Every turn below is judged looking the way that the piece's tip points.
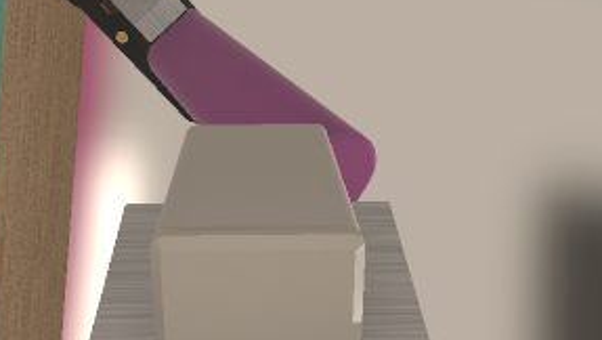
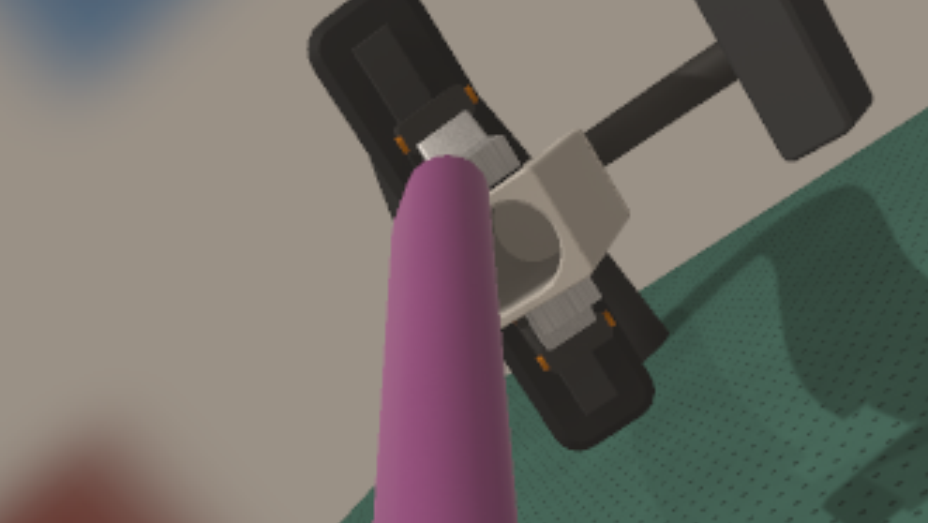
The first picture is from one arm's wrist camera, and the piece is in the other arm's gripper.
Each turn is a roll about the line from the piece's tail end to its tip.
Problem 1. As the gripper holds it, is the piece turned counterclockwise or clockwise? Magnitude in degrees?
20° clockwise
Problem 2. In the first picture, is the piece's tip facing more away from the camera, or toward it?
toward
